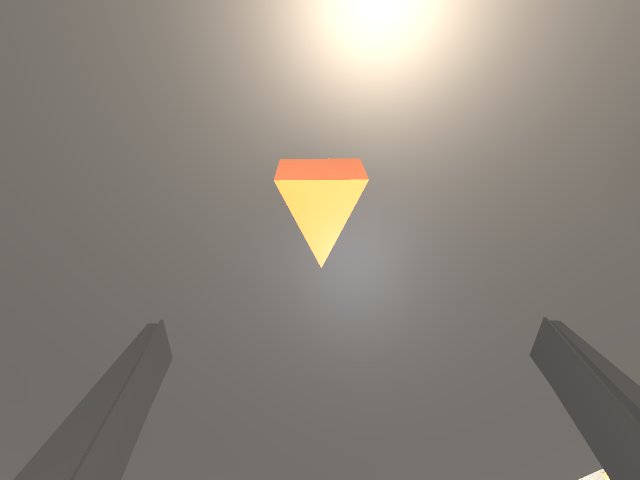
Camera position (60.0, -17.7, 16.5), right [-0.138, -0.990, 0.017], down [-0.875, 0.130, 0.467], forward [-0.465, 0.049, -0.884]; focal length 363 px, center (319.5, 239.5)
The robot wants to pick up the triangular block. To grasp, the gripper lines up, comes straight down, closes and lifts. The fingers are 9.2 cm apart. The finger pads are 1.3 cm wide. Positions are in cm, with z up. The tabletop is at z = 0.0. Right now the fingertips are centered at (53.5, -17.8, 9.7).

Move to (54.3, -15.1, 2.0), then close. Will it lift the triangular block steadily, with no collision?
Yes.

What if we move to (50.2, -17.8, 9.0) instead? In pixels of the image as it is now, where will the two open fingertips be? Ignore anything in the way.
(212, 403) and (509, 400)

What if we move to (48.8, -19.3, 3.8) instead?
(281, 321) and (485, 319)

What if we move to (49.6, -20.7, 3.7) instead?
(310, 302) and (517, 301)

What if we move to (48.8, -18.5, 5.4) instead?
(260, 349) and (482, 347)

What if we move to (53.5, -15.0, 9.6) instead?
(63, 350) and (426, 347)

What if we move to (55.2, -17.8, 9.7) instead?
(145, 283) and (548, 280)
